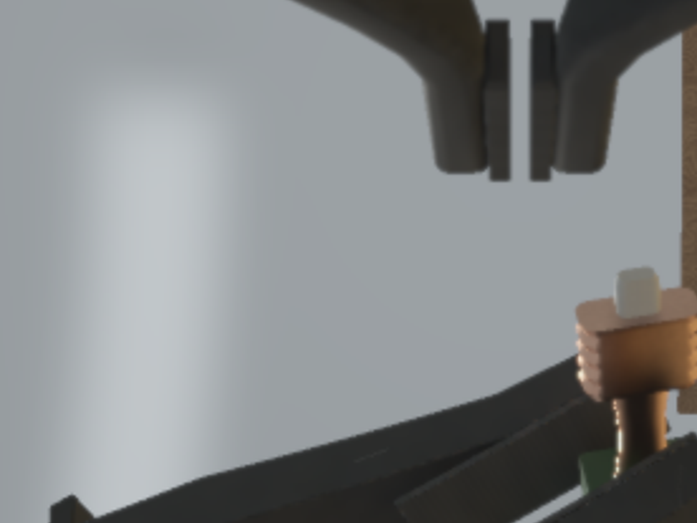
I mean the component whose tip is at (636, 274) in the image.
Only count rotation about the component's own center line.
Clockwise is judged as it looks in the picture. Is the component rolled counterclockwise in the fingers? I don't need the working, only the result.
no
